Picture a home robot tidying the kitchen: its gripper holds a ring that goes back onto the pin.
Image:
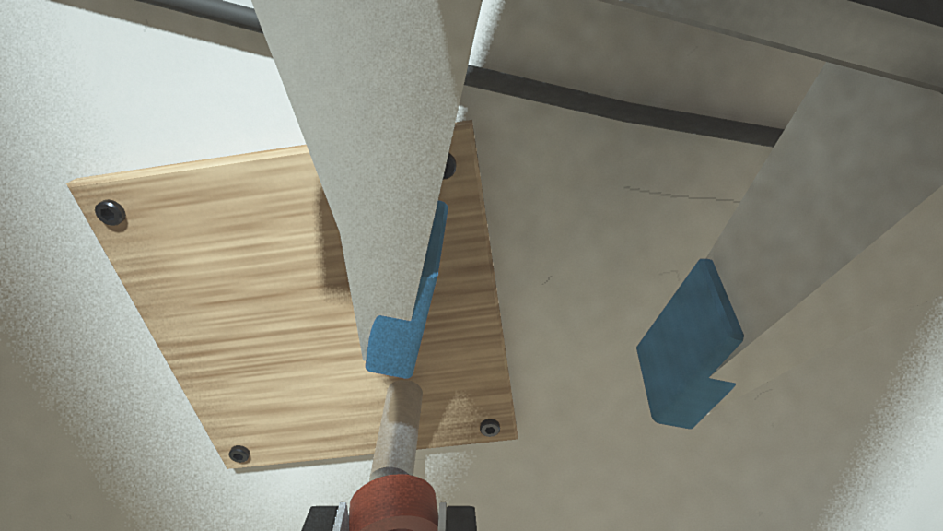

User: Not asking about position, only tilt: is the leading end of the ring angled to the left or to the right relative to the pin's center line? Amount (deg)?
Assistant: 11° left
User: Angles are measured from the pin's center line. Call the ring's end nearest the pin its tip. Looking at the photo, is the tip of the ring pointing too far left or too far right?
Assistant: It's pointing too far left.
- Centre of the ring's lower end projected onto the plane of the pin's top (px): [395, 481]
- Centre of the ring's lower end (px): [393, 501]
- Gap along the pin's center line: 0.37 cm
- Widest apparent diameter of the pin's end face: 43 px
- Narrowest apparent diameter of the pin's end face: 28 px
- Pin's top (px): [390, 481]
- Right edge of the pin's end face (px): [412, 484]
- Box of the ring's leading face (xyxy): [349, 472, 435, 527]
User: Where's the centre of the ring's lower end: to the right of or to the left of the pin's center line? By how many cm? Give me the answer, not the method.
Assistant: 0.08 cm right
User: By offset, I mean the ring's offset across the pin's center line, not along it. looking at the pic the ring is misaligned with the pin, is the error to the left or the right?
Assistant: to the right
